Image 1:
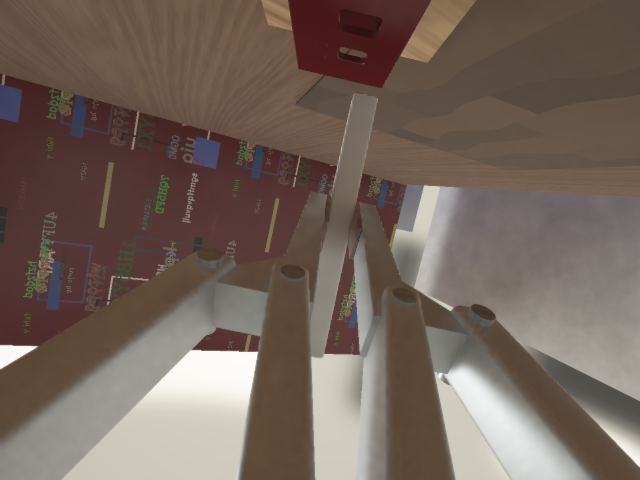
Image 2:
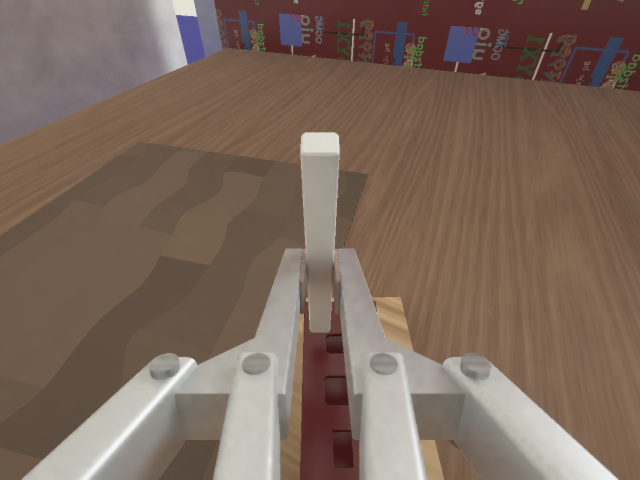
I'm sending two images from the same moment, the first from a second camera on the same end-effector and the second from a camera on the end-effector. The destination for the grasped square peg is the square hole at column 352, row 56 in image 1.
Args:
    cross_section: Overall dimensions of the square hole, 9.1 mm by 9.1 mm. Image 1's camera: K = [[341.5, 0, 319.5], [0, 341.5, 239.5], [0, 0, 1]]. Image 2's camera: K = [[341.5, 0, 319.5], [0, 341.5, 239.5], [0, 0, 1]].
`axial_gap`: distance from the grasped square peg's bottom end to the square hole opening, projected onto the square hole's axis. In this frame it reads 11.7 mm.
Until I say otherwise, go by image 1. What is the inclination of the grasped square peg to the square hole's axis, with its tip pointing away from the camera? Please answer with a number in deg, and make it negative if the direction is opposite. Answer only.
8.5
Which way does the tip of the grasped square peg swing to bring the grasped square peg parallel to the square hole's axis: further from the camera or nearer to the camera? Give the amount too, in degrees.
nearer, 8.5°
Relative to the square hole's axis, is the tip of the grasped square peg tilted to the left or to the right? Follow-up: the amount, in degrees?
left, 0.4°
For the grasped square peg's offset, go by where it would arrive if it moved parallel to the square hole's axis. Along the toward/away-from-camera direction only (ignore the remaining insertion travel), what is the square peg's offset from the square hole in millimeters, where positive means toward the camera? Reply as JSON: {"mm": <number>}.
{"mm": -2.2}
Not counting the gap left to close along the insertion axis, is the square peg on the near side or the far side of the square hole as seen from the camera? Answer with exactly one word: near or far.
far
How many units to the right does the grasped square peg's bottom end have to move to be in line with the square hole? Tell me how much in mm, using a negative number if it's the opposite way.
-7.1
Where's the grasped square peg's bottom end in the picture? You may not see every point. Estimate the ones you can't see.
(364, 99)
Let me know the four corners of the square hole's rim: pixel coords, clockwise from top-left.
(339, 46), (367, 53), (363, 65), (337, 58)
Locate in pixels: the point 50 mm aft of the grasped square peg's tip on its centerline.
(333, 245)
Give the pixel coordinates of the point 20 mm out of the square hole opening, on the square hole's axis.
(338, 118)
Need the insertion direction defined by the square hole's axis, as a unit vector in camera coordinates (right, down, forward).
[0.22, -0.97, -0.11]
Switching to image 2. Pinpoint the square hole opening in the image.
(336, 343)
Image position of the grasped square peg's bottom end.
(320, 323)
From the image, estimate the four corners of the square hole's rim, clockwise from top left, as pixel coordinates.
(325, 333), (346, 333), (348, 352), (326, 353)
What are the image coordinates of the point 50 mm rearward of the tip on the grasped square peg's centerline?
(320, 247)
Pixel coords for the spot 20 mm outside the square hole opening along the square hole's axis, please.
(338, 315)
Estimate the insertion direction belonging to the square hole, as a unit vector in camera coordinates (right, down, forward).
[0.00, 0.74, 0.67]
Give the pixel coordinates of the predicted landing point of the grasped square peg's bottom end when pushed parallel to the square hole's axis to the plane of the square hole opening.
(319, 339)
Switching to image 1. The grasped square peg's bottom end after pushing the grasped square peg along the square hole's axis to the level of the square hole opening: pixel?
(372, 63)
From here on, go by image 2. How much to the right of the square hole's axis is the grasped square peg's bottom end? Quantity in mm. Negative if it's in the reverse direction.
-7.2
